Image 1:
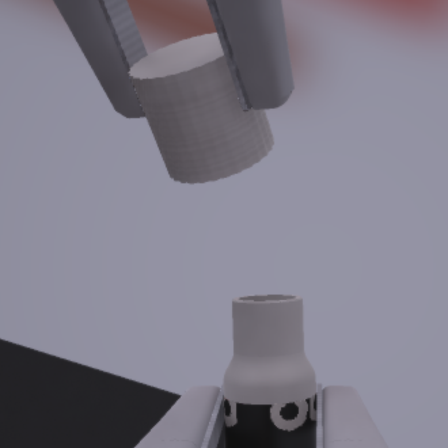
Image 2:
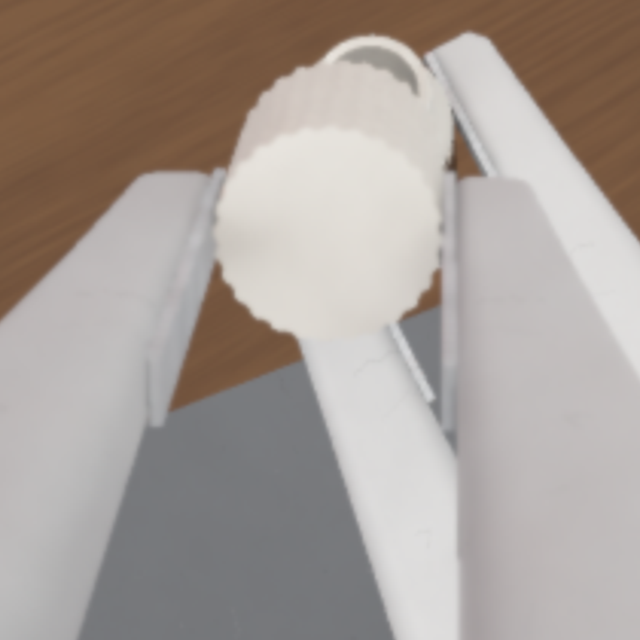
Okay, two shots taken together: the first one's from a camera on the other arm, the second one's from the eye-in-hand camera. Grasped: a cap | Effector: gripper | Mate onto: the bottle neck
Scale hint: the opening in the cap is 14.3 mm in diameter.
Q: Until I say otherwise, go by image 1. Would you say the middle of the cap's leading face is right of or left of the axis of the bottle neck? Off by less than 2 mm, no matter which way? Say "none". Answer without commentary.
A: left

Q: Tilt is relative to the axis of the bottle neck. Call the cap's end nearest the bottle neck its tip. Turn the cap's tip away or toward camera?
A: toward

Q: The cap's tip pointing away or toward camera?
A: away

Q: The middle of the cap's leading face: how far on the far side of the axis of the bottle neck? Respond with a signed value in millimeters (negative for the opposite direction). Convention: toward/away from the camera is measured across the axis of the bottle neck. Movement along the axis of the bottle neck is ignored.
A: -9.9

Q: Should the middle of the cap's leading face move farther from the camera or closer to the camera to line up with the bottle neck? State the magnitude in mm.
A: farther, 9.9 mm

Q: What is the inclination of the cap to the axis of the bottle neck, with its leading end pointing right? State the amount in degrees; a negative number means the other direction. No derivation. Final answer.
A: 16

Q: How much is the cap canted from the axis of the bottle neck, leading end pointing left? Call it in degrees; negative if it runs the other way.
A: -16

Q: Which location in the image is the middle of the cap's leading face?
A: [221, 156]

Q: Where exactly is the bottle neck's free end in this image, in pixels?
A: [267, 297]

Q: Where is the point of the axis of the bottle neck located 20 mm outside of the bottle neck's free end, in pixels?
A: [264, 193]

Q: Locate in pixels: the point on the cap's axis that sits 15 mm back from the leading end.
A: [193, 76]

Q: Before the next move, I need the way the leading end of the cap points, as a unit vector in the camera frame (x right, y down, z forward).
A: [0.25, 0.81, 0.52]

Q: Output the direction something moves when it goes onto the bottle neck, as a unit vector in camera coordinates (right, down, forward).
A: [0.02, 1.00, 0.07]

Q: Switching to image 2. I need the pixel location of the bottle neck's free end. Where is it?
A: [369, 94]

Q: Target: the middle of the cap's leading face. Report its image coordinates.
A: [341, 158]

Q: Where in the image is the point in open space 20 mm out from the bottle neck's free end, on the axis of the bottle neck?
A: [357, 48]

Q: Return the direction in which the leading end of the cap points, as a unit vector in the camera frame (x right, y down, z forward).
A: [0.00, -0.22, 0.97]

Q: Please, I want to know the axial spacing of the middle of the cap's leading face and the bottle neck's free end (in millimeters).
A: 26.5 mm

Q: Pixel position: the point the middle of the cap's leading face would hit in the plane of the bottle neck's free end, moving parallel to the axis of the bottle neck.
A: [360, 205]

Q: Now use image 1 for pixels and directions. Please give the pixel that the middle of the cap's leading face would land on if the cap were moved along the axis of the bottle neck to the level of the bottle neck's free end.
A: [226, 304]

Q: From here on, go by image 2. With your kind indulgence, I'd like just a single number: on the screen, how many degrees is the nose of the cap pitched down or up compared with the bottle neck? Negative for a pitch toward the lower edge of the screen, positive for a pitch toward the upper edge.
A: +31°

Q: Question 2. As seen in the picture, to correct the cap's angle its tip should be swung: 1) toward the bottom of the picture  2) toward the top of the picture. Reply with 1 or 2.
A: 1

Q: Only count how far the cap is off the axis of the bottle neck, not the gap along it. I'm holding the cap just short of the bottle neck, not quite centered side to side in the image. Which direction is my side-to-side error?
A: Leftward.

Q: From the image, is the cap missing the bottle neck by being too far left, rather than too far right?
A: Yes
